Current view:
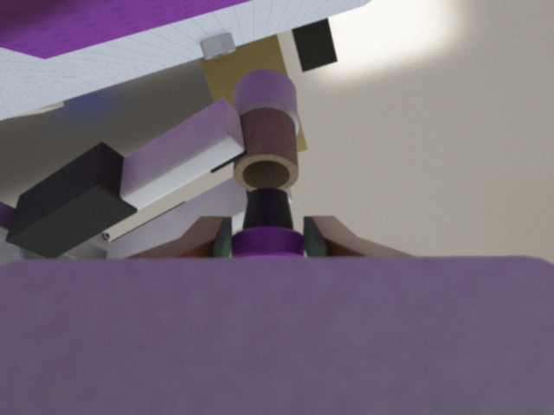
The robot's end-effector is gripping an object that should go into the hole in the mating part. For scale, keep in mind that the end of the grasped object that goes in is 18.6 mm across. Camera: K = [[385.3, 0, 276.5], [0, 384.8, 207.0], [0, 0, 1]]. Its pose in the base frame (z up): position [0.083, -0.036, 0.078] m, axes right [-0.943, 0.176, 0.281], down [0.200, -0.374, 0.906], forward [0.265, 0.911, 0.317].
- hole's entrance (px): x=266, y=175
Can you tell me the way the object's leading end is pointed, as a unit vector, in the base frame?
[-0.10, 0.64, -0.76]
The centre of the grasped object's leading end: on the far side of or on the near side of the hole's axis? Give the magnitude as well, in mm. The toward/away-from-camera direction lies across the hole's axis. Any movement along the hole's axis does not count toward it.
near side, 6 mm
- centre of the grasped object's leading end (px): x=268, y=194
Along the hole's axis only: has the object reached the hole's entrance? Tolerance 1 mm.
no
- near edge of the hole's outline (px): x=265, y=160
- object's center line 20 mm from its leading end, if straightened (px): x=268, y=241
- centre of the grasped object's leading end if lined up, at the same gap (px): x=266, y=202
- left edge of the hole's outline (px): x=242, y=176
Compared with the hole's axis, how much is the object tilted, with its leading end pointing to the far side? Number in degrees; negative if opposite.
-15
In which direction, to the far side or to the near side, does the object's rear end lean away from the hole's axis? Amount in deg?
far side, 15°
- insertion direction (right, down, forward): [-0.02, -0.84, 0.55]
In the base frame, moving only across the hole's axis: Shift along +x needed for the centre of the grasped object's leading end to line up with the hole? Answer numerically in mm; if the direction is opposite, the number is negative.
+3
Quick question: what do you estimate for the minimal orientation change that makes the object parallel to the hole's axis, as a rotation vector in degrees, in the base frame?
[14, -4, -5]
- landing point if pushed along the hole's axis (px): x=267, y=166
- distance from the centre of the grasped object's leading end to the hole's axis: 6 mm
